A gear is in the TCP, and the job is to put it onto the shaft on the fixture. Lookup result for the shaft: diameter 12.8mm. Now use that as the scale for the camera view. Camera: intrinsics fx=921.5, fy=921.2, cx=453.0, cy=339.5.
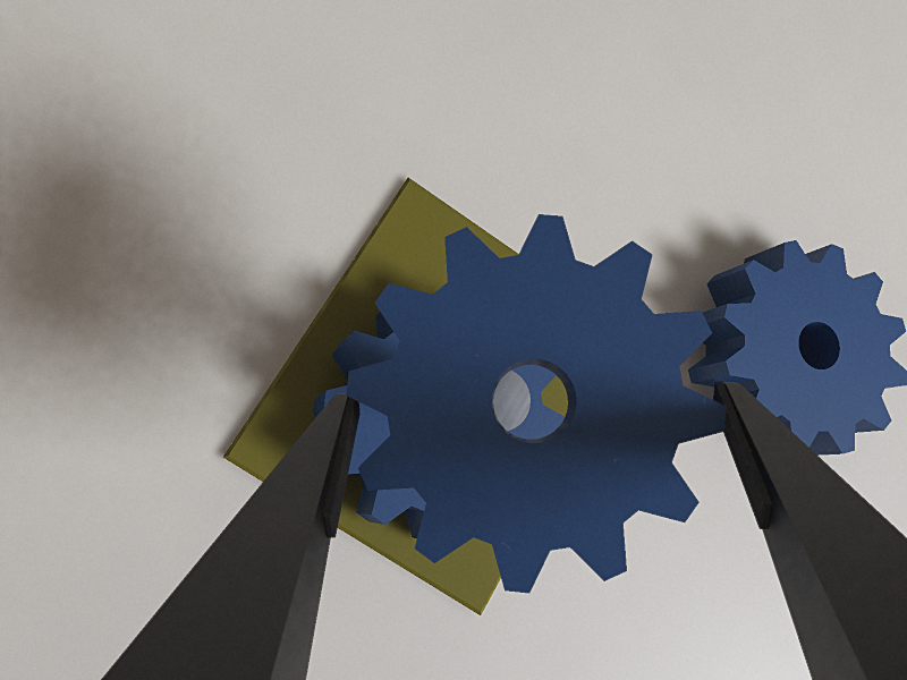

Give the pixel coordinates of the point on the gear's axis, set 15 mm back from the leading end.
[533, 401]
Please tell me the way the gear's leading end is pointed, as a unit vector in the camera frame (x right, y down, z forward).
[0.05, 0.08, 1.00]
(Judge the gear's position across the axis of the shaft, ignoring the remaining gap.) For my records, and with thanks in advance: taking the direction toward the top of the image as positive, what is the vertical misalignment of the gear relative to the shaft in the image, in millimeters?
-2 mm
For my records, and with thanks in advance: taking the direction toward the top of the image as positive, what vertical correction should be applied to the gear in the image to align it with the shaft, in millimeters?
+2 mm
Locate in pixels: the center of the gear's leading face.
[530, 401]
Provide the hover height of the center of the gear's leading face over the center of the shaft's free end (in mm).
19 mm
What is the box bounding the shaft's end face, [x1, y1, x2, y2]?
[470, 367, 530, 431]
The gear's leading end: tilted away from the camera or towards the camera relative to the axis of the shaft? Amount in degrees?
away, 20°
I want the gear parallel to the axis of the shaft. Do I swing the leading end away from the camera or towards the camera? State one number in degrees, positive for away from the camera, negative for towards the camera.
-20
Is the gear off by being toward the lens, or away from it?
Toward the lens, 1 mm.
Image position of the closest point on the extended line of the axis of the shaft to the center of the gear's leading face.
[535, 389]
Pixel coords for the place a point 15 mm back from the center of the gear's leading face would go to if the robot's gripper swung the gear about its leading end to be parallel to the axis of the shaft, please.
[563, 393]
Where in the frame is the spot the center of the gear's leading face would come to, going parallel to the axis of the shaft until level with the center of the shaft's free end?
[496, 410]
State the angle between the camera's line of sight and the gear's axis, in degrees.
2°
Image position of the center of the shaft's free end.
[500, 399]
